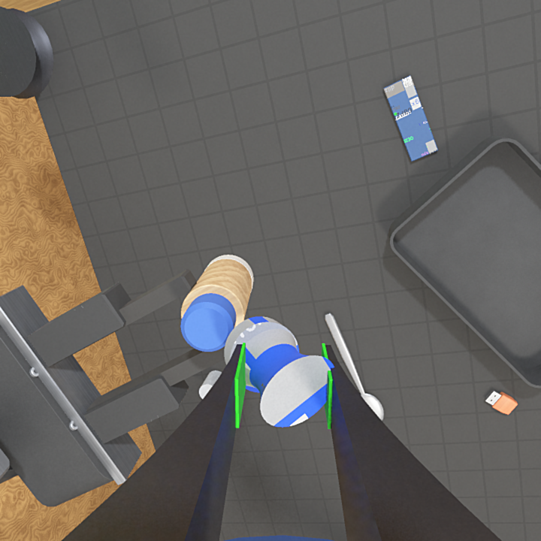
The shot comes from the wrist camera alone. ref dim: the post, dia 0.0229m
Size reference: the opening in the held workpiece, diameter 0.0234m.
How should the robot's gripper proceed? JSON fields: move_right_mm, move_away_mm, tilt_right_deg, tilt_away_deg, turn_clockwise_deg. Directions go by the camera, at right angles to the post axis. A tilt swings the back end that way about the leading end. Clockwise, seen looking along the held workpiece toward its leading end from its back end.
{"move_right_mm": -23.6, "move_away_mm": -0.5, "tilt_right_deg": -17, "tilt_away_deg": 12, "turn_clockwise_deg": 0}
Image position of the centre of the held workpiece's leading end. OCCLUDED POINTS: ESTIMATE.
(257, 350)
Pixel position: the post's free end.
(206, 328)
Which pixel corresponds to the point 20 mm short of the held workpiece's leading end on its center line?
(272, 364)
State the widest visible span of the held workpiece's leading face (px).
69
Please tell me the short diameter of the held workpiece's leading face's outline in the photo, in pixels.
63
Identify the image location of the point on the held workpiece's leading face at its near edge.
(265, 316)
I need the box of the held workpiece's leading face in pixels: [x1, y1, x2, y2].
[224, 316, 289, 383]
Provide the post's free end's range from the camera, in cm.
20.5 cm
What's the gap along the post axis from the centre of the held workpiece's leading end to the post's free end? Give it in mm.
6 mm
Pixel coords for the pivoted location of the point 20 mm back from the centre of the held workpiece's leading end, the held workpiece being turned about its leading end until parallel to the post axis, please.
(254, 371)
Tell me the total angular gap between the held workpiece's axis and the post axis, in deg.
20
